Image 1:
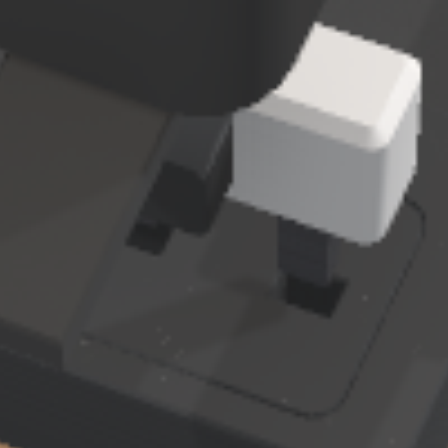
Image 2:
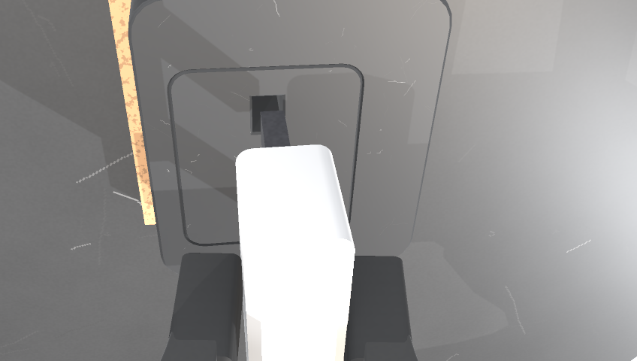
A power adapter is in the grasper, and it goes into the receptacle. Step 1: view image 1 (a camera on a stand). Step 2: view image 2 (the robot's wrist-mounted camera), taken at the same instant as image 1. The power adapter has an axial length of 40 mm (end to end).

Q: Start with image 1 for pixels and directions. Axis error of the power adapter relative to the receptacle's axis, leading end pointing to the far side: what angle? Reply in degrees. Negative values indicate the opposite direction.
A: 0
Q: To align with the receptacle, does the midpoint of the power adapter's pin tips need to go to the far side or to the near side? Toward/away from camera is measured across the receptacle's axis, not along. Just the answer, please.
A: near side
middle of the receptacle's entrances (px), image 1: (222, 257)
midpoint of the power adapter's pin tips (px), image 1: (222, 237)
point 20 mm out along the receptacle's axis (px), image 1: (223, 161)
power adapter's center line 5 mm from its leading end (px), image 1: (222, 214)
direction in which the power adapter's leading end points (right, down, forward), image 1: [0.01, 0.64, 0.77]
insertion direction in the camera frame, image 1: [0.01, 0.64, 0.77]
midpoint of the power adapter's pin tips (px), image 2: (272, 172)
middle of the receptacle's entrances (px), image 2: (267, 163)
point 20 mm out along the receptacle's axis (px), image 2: (278, 240)
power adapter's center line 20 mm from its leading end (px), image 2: (283, 253)
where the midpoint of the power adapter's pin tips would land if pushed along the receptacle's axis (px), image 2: (271, 161)
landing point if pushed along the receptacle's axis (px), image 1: (221, 252)
